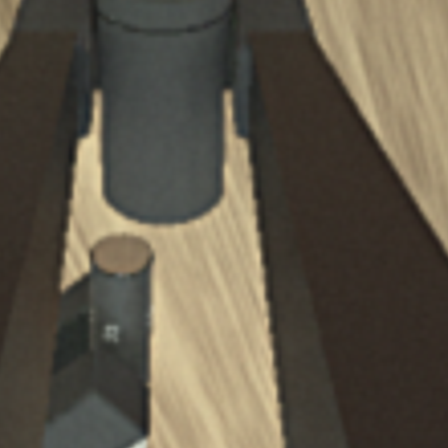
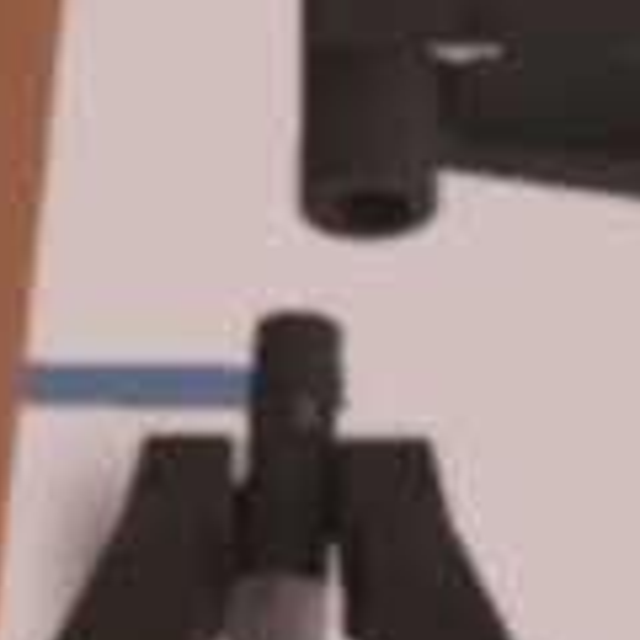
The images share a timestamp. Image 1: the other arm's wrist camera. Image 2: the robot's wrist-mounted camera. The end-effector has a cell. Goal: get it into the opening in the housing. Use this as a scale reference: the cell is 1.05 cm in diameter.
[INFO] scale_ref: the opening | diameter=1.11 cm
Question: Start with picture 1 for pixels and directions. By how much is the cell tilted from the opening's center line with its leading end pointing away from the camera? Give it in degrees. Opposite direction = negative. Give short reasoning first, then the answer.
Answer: Leading end at (121, 253)
20 mm back along its center line: (120, 343)
If it were straight, that would be at (123, 348)
The difference has a component of 4.9 px further from the camera
At about 4.35 px/mm, that's 4.9 / 4.35 = 1.1 mm
Its back end leans asin(1.1 / 20) = 3° that way, so its leading end points nearer to the camera
Answer: -3
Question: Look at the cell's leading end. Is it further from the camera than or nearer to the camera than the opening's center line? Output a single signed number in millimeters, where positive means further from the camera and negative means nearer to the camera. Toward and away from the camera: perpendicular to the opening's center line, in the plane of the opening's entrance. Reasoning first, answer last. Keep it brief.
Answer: Picture 1: leading end at (121, 253), opening at (162, 189)
Picture 2: leading end at (298, 325), opening at (368, 211)
Let g be the gap along the axis, d the offset away from picture 1's camera, and s the offset to the right in picture 1
s ≈ -6.4 mm
In picture 1 it looks 10.1 mm out along the axis: 0.82 g - 0.58 d - 0.02 s = 10.1
In picture 2 it looks -8.3 mm across the axis (right is positive): -0.99 d - 0.1 s = -8.3
Solving: g = 18.5 mm, d = 9.0 mm
Answer: 9.0
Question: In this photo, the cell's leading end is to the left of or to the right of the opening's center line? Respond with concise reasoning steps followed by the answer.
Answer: Leading end at (121, 253), opening at (162, 189)
Gap along the axis ≈ 18.6 mm
Pushed straight in, it lands at (119, 155)
Its miss has a component of 42.6 px to the left
Scale that way ≈ 6.6 px/mm
Offset = 42.6 / 6.6 = 6.5 mm
Answer: Left
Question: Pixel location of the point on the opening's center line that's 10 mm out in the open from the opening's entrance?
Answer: (162, 245)
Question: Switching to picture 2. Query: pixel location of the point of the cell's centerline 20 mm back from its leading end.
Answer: (287, 491)
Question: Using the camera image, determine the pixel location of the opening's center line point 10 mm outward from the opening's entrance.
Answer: (370, 283)
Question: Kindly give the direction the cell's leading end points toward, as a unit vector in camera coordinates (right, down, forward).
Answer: [0.07, -0.92, 0.38]
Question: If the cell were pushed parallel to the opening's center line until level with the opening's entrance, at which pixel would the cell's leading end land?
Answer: (299, 184)
